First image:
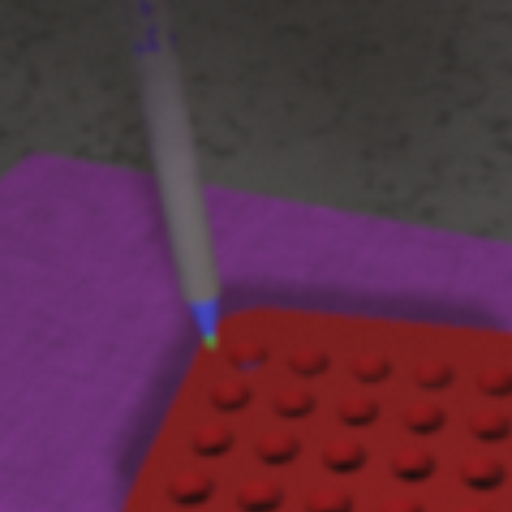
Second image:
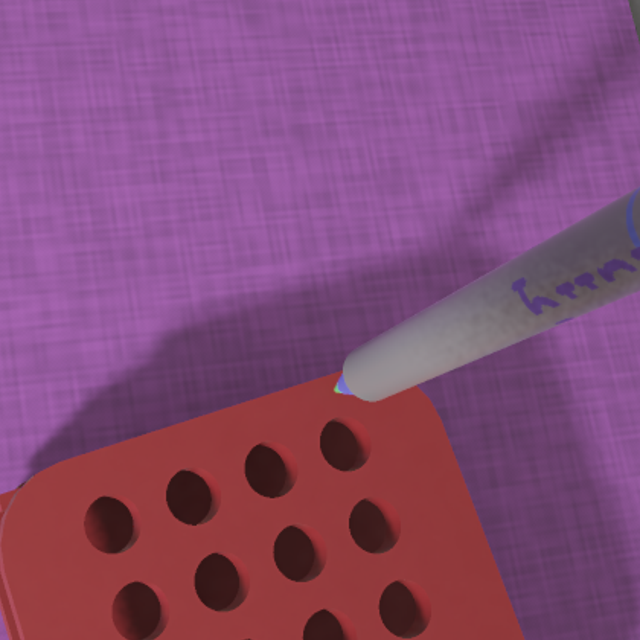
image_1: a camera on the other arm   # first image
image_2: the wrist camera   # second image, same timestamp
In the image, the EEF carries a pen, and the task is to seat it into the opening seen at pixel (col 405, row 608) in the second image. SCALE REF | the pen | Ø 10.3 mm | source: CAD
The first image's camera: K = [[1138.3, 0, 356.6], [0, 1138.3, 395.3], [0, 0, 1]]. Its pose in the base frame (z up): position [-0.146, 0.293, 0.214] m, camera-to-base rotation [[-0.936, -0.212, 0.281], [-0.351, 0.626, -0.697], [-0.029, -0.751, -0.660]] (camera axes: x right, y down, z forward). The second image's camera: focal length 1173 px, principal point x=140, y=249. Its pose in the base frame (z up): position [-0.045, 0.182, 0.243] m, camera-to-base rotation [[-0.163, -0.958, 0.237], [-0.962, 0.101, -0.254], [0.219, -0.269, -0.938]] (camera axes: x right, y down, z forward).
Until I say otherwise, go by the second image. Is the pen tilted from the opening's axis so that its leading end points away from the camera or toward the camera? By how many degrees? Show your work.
Leading end at x=337, y=389
50 mm back along its center line: x=438, y=339
If it were straight, that would be at x=456, y=339
The difference has a component of 17.6 px toward the camera
At about 5.76 px/mm, that's 17.6 / 5.76 = 3.1 mm
Its back end leans asin(3.1 / 50) = 4° that way, so its leading end points away from the camera
Answer: Away, 4 degrees
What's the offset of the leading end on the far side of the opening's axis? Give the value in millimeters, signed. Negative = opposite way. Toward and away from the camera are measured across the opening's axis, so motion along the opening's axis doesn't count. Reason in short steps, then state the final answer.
The second image: leading end at x=337, y=389, opening at x=405, y=608
The first image: leading end at x=212, y=346, opening at x=370, y=369
Let g be the gap along the axis, d the offset away from the second image's camera, and s the offset downward in the second image
s ≈ -42.8 mm
In the second image it looks -12.1 mm out along the axis: 0.42 g + 0.89 d + 0.19 s = -12.1
In the first image it looks 7.2 mm out along the axis: 0.77 g + 0.6 d - 0.23 s = 7.2
Solving: g = 0.1 mm, d = -4.5 mm
Answer: -4.5
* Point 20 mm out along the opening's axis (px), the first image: x=369, y=306
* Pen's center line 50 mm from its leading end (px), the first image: x=180, y=186
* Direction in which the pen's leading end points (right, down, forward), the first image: [0.06, 0.71, 0.70]
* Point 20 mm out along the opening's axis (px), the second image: x=454, y=610
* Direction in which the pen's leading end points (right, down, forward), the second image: [-0.16, 0.27, 0.95]
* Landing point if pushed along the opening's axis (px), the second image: x=336, y=389
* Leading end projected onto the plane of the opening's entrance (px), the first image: x=212, y=346
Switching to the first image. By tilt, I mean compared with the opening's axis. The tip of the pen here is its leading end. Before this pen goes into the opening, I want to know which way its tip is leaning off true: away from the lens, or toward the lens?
Away from the lens
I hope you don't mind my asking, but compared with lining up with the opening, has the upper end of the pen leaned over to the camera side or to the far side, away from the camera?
Camera side
